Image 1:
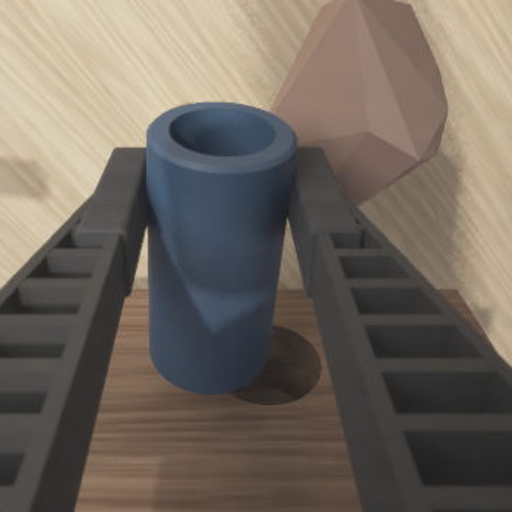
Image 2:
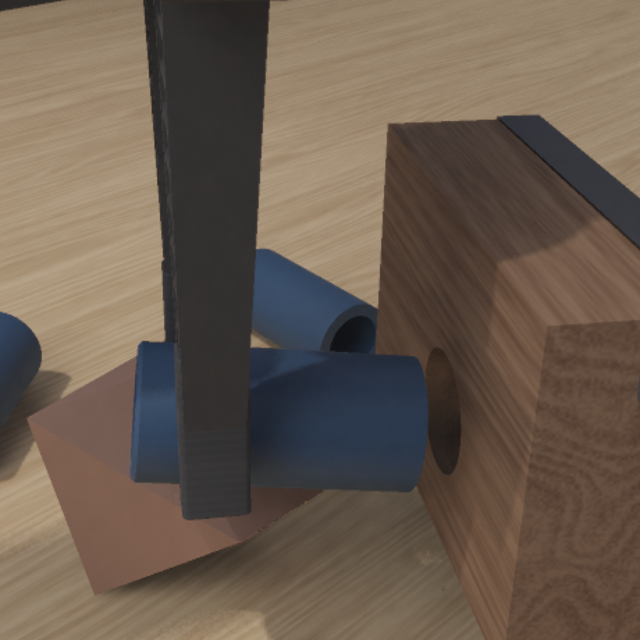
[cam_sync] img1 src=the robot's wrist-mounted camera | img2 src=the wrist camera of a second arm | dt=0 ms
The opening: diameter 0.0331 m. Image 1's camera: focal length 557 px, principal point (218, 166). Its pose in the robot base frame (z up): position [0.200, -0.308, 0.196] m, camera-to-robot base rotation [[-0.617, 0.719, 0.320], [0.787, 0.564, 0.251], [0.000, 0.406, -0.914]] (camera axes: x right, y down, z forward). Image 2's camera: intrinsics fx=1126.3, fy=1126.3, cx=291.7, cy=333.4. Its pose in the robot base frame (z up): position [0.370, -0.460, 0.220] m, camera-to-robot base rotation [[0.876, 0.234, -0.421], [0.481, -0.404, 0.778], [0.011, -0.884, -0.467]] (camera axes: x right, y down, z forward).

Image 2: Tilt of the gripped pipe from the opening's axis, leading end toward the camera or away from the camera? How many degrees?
away, 1°
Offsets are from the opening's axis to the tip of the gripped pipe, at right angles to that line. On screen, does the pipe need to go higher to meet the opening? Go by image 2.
Yes
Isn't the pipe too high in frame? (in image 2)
No
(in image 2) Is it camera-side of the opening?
Yes.
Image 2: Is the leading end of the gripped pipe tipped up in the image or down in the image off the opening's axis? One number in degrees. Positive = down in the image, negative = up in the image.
7
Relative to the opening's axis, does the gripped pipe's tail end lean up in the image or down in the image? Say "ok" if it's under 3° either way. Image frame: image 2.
up
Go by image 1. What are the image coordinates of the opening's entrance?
(265, 361)
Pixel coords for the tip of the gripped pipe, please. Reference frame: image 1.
(208, 343)
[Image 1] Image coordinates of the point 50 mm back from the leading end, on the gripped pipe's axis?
(218, 191)
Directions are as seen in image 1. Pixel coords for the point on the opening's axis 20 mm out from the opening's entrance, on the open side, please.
(267, 306)
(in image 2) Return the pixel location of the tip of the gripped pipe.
(409, 423)
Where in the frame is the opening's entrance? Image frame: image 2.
(441, 411)
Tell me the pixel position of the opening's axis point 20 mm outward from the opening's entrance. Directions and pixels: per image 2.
(365, 416)
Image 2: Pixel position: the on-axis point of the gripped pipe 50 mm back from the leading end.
(201, 414)
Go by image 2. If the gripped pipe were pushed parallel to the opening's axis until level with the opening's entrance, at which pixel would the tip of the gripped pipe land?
(462, 419)
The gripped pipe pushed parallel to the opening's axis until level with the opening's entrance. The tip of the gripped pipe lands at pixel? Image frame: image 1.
(209, 380)
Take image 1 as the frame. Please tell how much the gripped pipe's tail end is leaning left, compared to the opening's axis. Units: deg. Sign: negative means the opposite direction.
-3
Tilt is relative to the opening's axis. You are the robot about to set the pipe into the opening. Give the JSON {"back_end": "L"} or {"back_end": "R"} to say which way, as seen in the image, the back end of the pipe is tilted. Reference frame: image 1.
{"back_end": "R"}
